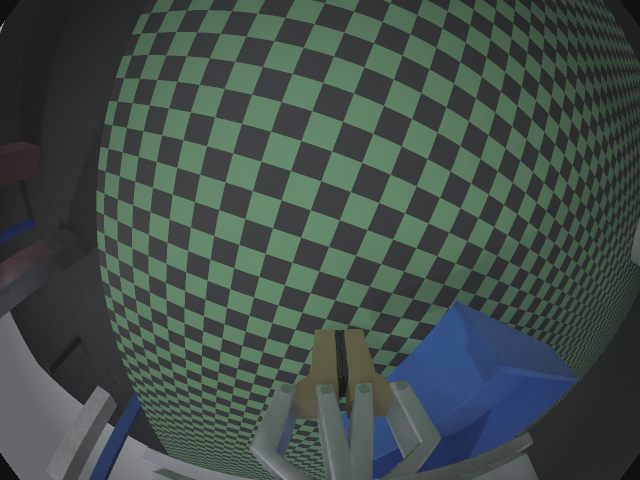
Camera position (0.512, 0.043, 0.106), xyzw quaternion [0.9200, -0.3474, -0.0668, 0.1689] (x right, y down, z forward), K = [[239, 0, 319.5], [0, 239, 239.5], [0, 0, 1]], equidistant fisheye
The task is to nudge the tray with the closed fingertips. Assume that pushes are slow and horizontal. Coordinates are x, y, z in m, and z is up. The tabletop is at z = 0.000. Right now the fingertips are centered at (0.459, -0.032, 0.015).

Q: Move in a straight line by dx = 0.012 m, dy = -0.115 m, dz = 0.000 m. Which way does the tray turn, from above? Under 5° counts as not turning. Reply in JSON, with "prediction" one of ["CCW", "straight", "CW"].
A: {"prediction": "straight"}

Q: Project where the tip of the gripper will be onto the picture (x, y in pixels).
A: (438, 398)

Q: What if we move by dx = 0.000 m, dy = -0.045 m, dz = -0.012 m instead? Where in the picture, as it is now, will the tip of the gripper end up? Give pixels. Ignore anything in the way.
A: (379, 361)

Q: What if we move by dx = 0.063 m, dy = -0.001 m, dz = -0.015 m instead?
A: (430, 257)

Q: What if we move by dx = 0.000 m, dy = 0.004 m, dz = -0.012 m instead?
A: (332, 322)

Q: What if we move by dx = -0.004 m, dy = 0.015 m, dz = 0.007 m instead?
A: (313, 339)

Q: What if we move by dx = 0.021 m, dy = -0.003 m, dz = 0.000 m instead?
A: (374, 323)
